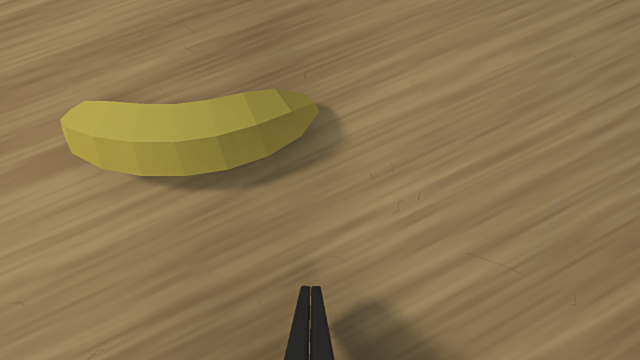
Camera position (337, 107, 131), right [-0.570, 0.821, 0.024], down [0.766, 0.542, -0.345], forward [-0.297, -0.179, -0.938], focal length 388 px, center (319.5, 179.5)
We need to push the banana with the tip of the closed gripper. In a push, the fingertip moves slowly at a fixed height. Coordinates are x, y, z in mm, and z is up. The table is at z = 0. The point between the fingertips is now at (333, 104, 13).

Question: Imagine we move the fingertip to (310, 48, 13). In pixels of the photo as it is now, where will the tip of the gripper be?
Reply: (211, 143)

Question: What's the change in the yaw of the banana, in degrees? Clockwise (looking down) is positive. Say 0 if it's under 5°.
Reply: -8

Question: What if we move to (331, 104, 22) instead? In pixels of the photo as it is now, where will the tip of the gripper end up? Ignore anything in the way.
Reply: (314, 295)

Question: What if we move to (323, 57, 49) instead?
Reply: (169, 138)

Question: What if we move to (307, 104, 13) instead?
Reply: (358, 231)

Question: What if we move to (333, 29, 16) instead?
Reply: (115, 160)

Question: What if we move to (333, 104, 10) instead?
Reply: (310, 303)
